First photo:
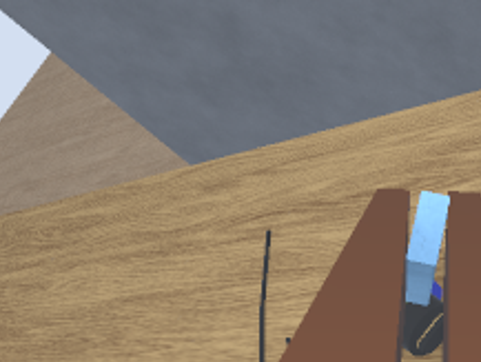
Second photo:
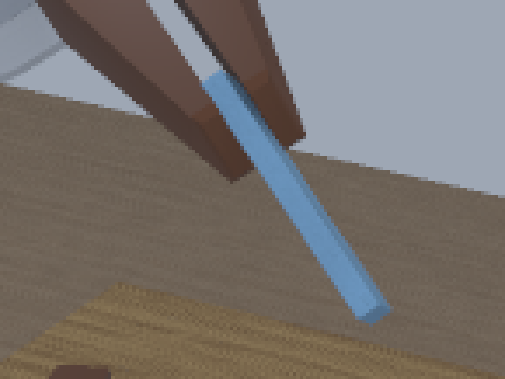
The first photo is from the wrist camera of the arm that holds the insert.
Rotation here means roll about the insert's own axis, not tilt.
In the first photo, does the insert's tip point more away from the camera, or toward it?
away
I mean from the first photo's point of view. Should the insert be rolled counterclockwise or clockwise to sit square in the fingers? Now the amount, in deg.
counterclockwise, 10 deg
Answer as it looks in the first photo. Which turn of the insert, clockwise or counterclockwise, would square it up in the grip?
counterclockwise
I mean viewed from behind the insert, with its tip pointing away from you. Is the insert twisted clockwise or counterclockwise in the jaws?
clockwise
